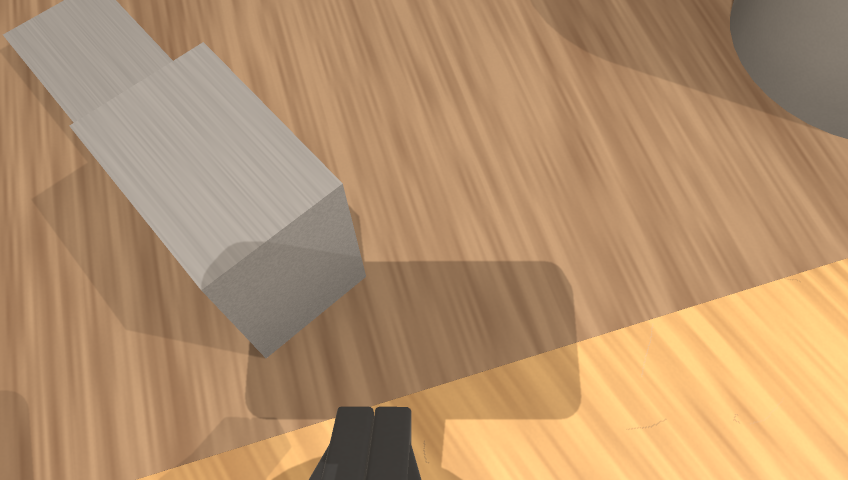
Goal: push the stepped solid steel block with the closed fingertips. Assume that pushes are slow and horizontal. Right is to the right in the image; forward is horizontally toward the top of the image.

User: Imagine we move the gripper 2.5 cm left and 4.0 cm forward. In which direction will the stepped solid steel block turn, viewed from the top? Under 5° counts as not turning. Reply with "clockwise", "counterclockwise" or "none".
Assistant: none
